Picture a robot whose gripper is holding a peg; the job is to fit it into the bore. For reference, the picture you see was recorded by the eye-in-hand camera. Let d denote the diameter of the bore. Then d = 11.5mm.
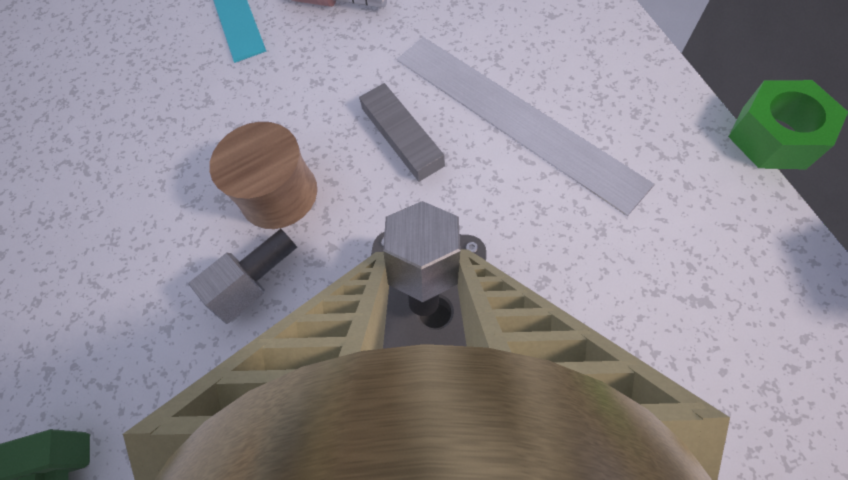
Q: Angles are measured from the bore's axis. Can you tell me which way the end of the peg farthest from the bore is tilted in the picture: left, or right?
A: Right
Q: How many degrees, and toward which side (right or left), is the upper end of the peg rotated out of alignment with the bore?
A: 5.9° to the right
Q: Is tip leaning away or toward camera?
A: toward
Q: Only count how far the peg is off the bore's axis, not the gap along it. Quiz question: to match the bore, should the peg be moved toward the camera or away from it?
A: Toward it
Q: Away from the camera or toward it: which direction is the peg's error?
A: Away from the camera.
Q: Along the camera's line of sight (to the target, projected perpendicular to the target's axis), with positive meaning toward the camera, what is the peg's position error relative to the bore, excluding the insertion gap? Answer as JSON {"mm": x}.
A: {"mm": -1.6}
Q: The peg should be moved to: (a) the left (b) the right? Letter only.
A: b
